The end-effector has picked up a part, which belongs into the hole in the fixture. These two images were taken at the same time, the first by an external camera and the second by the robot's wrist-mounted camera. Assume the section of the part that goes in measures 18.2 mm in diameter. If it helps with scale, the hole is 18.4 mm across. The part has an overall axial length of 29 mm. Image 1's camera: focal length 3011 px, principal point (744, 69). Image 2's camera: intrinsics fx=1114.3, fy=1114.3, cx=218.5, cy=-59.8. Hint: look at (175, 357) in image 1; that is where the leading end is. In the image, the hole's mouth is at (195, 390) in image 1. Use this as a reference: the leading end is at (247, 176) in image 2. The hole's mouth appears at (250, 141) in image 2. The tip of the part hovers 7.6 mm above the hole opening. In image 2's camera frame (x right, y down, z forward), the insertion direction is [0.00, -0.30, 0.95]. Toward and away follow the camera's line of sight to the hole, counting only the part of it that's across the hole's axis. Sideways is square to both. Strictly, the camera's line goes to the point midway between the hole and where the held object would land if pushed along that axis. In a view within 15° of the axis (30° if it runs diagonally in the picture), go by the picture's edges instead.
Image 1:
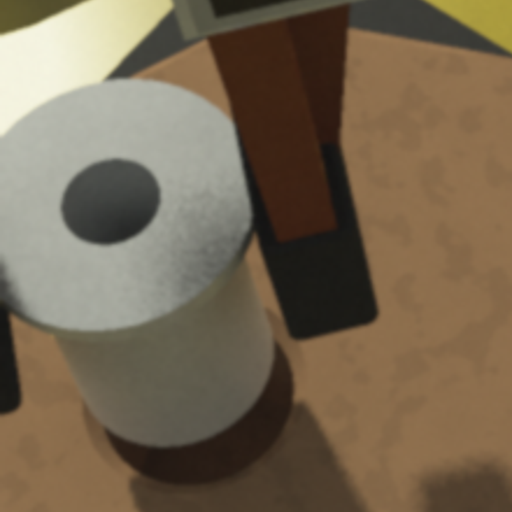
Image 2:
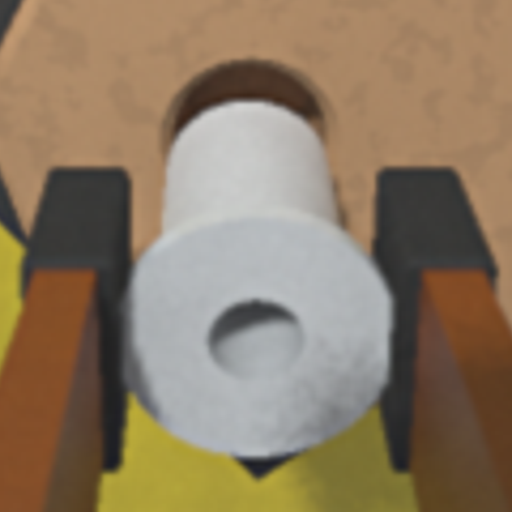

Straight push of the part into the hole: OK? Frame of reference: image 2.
Yes. It's lined up and straight, so push it straight in.
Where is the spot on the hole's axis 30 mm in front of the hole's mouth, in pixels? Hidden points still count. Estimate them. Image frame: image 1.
(130, 234)
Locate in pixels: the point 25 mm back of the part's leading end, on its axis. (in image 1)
(120, 223)
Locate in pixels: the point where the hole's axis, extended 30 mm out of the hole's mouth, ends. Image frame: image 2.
(258, 293)
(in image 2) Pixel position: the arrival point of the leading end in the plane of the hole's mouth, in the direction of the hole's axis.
(246, 143)
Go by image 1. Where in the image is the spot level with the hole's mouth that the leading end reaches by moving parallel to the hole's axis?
(190, 394)
